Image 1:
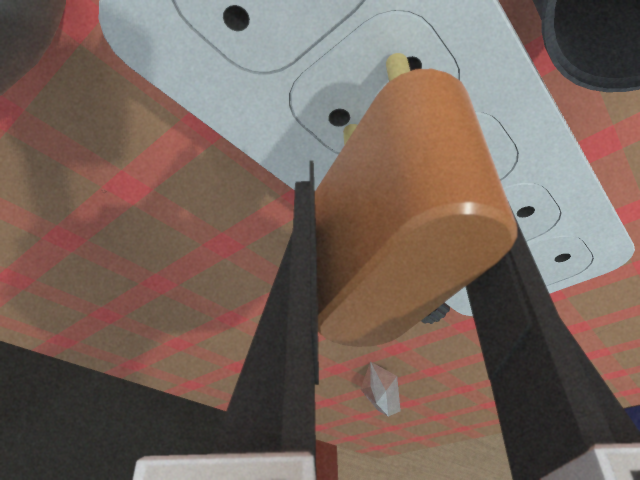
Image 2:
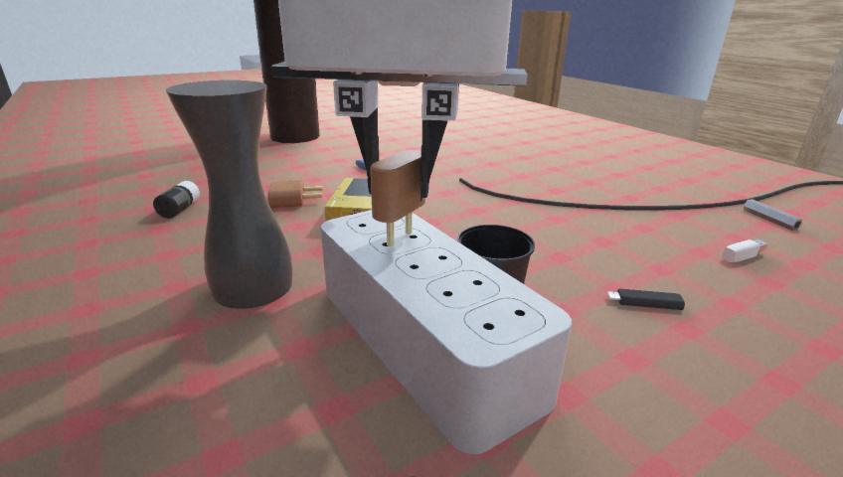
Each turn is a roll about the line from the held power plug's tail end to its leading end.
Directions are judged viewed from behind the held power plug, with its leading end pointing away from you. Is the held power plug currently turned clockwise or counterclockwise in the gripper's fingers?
clockwise
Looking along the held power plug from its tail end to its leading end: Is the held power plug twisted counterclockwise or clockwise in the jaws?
clockwise
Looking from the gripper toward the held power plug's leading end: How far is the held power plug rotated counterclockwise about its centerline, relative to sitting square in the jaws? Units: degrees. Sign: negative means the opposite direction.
-26
